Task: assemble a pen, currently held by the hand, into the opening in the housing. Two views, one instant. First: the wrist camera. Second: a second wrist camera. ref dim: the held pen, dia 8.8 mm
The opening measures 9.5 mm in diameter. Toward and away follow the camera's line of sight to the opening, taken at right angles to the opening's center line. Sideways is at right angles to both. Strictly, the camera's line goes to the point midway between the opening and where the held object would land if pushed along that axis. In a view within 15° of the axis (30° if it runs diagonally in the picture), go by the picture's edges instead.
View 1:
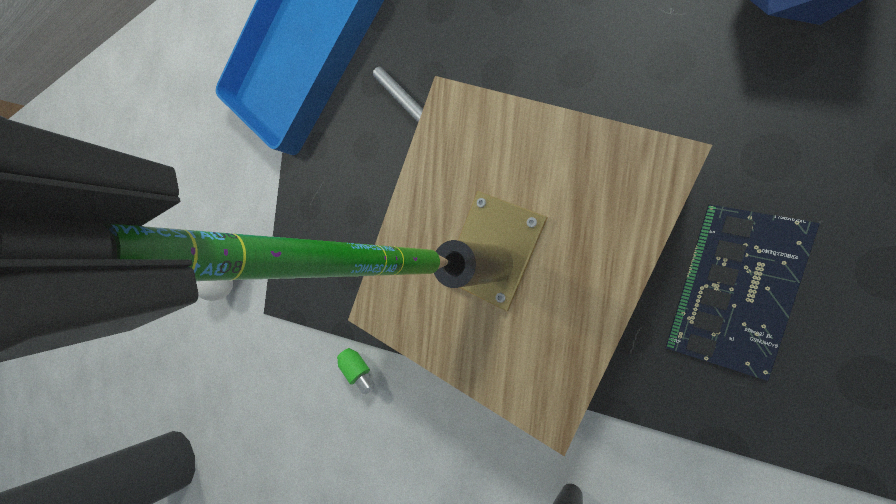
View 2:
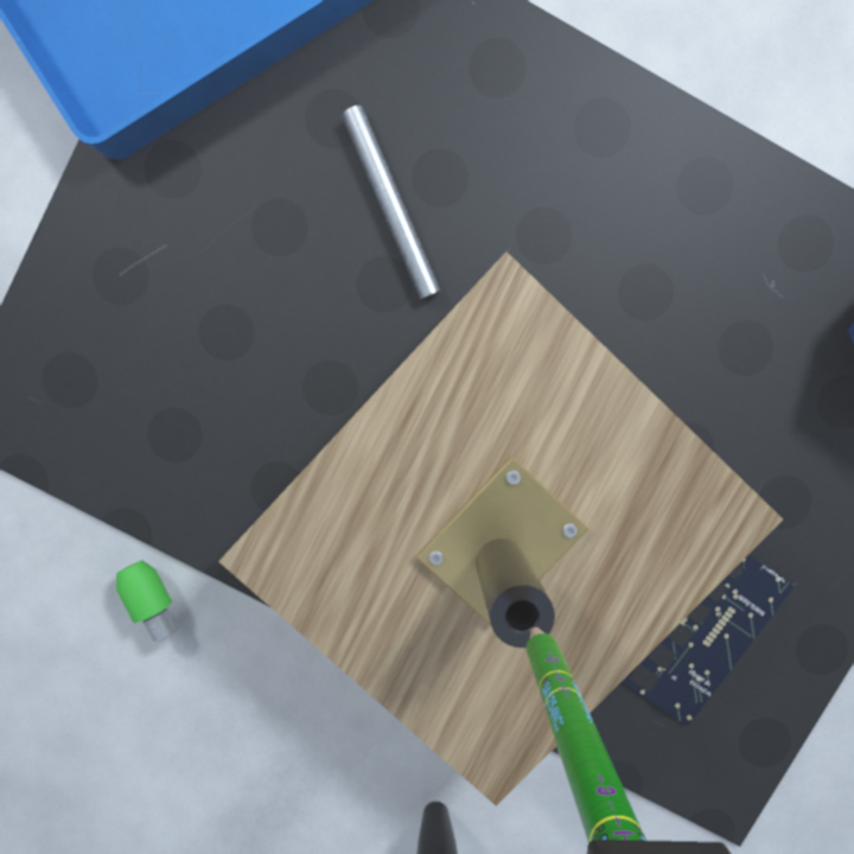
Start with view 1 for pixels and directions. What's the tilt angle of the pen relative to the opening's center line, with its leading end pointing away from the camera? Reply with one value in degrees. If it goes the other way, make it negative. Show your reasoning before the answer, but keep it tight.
If it were straight, the pen would be seen about 25° from end-on
It's seen about 27° from end-on
Its back end leans 27 - 25 = 2° away from the camera, so its leading end points toward the camera
Answer: -2

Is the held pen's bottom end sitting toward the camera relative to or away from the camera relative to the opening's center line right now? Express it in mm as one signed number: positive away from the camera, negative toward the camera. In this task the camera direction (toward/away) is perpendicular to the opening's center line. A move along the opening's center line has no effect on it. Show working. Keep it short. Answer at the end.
View 1: leading end at (449, 262), opening at (453, 264)
View 2: leading end at (533, 626), opening at (522, 616)
Let g be the gap along the axis, d the offset away from view 1's camera, and s the offset downward in view 1
s ≈ -0.8 mm
In view 1 it looks 1.5 mm out along the axis: 0.42 g + 0.91 d + 0.01 s = 1.5
In view 2 it looks 3.8 mm out along the axis: 0.39 g - 0.6 d + 0.69 s = 3.8
Solving: g = 8.0 mm, d = -2.0 mm
Answer: -2.0

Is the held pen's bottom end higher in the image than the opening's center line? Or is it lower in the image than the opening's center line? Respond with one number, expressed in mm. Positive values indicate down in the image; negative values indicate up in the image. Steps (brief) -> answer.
Leading end at (449, 262), opening at (453, 264)
Gap along the axis ≈ 7.9 mm
Pushed straight in, it lands at (457, 262)
Its miss has a component of 1.9 px up in the image
Scale that way ≈ 2.43 px/mm
Offset = 1.9 / 2.43 = 0.8 mm
Answer: -0.8
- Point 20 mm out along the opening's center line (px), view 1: (430, 264)
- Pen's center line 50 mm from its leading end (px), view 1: (368, 260)
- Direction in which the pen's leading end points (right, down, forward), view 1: [0.46, 0.03, 0.89]
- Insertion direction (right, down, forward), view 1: [0.43, 0.02, 0.90]
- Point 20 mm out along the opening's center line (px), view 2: (533, 644)
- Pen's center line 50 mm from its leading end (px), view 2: (567, 713)
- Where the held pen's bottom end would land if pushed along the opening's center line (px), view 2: (529, 616)
